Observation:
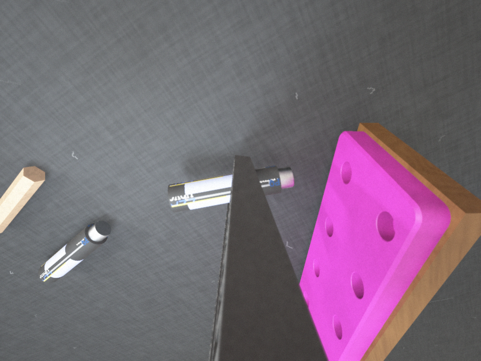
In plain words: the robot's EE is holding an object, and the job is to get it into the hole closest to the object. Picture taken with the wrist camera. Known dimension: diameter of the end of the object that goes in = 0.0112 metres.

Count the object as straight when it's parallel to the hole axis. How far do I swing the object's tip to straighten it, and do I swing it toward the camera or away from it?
2°, away from the camera

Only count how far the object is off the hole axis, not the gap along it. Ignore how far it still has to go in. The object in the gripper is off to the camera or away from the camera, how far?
Away from the camera, 5.8 mm.

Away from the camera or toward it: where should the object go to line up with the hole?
Toward it

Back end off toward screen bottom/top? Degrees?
Toward screen bottom, 10°

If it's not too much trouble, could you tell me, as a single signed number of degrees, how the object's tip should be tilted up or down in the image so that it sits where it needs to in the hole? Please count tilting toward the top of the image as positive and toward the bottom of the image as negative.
-10°

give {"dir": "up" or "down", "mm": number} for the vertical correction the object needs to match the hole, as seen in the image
{"dir": "up", "mm": 2.1}

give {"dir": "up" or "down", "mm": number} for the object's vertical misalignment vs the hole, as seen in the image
{"dir": "down", "mm": 2.1}

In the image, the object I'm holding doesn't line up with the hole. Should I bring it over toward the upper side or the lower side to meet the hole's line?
upper
